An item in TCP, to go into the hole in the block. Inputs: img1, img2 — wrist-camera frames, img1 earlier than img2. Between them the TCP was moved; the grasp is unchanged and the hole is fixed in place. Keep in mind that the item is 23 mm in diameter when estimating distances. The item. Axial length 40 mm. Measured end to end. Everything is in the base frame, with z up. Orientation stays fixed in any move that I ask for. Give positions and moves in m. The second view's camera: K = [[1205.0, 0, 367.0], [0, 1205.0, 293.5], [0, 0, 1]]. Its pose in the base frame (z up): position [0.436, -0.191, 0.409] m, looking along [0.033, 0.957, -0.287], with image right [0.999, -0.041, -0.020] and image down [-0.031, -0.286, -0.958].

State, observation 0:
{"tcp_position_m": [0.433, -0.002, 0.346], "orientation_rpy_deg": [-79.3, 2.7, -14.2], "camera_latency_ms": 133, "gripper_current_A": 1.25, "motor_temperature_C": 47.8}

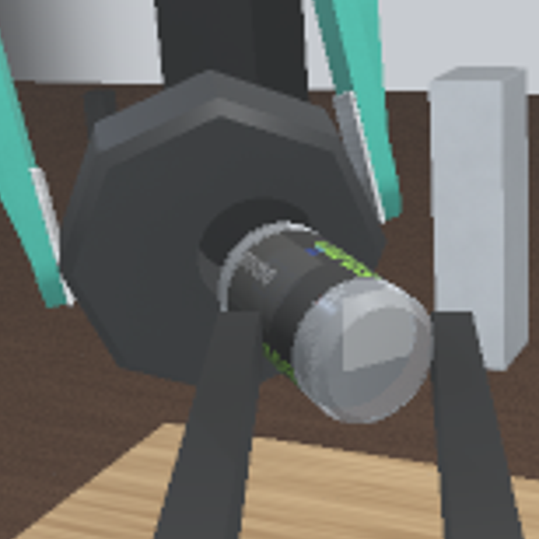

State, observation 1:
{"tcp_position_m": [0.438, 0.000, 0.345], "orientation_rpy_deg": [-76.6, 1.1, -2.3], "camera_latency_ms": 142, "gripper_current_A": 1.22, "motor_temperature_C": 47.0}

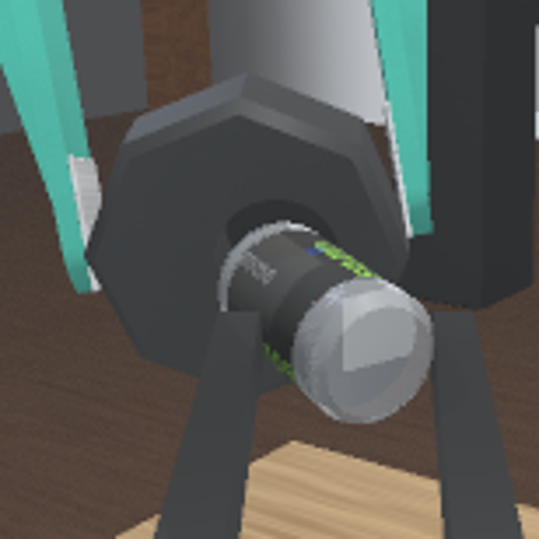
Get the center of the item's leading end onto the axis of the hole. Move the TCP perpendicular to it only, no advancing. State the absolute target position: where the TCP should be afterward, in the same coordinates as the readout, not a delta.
[0.438, 0.000, 0.342]
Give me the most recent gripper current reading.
1.22 A
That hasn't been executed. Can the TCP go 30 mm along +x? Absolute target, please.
[0.468, 0.000, 0.345]
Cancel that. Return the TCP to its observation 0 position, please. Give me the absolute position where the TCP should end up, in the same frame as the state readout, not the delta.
[0.433, -0.002, 0.346]
